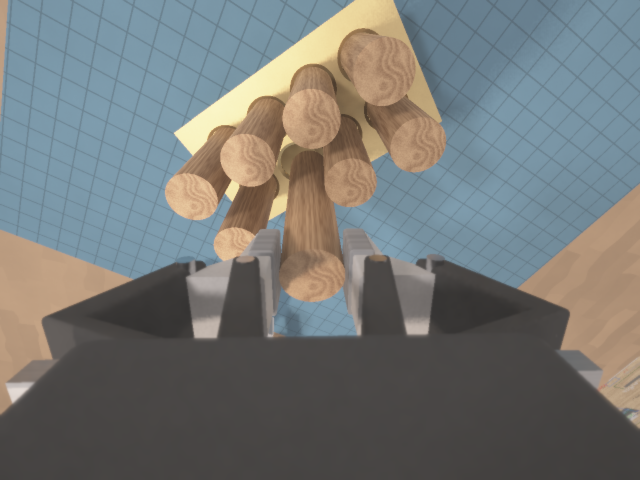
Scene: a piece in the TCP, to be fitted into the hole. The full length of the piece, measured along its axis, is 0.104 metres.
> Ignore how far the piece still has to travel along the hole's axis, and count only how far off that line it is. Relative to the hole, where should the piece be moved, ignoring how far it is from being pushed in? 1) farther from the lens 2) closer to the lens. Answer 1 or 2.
1
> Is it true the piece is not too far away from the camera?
Yes
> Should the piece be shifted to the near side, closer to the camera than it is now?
No
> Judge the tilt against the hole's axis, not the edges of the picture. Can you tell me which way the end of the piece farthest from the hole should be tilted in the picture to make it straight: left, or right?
Left
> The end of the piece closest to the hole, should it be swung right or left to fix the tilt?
It should be swung right.
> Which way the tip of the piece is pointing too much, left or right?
It points too much to the left.
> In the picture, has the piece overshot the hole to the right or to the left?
It has overshot to the right.
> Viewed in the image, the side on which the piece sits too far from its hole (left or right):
Right
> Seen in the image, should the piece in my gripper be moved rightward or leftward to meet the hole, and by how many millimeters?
Leftward, 7.0 mm
